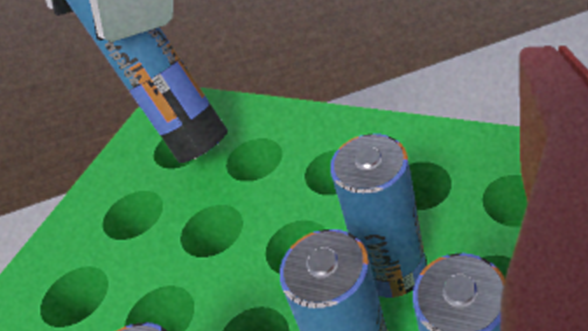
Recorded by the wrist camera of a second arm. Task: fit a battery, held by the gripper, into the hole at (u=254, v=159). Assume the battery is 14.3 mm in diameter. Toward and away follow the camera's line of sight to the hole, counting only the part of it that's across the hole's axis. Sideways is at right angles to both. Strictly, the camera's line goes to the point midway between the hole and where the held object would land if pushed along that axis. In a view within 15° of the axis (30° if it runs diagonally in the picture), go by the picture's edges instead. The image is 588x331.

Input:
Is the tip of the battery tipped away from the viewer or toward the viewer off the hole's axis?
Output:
Toward
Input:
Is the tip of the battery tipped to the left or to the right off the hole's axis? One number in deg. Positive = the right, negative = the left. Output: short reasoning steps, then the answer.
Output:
Tip at (204, 146)
30 mm back along its center line: (136, 47)
If it were straight, that would be at (164, 55)
The difference has a component of 25.2 px to the left
At about 4.48 px/mm, that's 25.2 / 4.48 = 5.6 mm
Its back end leans asin(5.6 / 30) = 11° that way, so its tip points to the right
So: 11
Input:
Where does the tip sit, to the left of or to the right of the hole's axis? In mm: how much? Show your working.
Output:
Tip at (204, 146), hole at (254, 159)
Gap along the axis ≈ 5.6 mm
Pushed straight in, it lands at (210, 161)
Its miss has a component of 41.3 px to the left
Scale that way ≈ 4.03 px/mm
Offset = 41.3 / 4.03 = 10.2 mm
So: Left, 10.2 mm
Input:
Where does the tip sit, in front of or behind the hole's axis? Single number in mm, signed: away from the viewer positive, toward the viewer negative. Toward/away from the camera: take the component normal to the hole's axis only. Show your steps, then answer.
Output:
Tip at (204, 146), hole at (254, 159)
Gap along the axis ≈ 5.6 mm
Pushed straight in, it lands at (210, 161)
Its miss has a component of 14.8 px away from the viewer
Scale that way ≈ 2.66 px/mm
Offset = 14.8 / 2.66 = 5.6 mm
So: 5.6
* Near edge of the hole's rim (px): (262, 177)
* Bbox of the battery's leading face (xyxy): [179, 130, 228, 164]
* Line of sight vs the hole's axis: 46 deg
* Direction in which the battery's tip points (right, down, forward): [0.48, 0.84, 0.23]
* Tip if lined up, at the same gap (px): (248, 144)
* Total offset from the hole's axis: 11.7 mm
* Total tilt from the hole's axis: 30 deg
